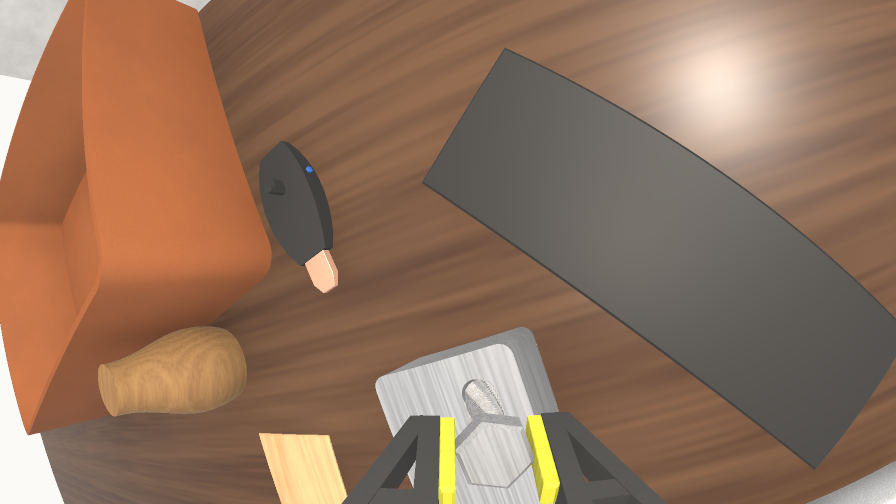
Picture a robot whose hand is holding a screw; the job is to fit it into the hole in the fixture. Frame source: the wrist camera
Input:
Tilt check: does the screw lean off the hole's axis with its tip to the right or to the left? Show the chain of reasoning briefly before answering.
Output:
Tip at (480, 393)
20 mm back along its center line: (490, 435)
If it were straight, that would be at (436, 433)
The difference has a component of 50.7 px to the right
At about 6.46 px/mm, that's 50.7 / 6.46 = 7.8 mm
Its rear end leans asin(7.8 / 20) = 23° that way, so its tip points to the left
=> left
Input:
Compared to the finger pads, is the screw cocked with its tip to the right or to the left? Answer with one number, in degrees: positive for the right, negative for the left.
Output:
0
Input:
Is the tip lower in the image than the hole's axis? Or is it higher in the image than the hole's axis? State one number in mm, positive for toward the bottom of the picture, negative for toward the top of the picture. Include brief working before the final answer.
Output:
Tip at (480, 393), hole at (477, 394)
Gap along the axis ≈ 14.3 mm
Pushed straight in, it lands at (501, 373)
Its miss has a component of 24.1 px toward the top of the picture
Scale that way ≈ 4.23 px/mm
Offset = 24.1 / 4.23 = 5.7 mm
=> -5.7
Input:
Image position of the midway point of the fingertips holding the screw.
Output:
(490, 425)
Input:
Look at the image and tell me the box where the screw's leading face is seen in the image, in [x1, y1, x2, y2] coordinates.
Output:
[465, 379, 495, 407]
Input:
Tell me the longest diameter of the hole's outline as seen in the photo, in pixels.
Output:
32 px
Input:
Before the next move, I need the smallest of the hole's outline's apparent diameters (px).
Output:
29 px
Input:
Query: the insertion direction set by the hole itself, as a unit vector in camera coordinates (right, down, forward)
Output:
[0.39, -0.01, 0.92]
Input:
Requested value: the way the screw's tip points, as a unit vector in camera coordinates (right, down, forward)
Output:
[0.00, 0.01, 1.00]
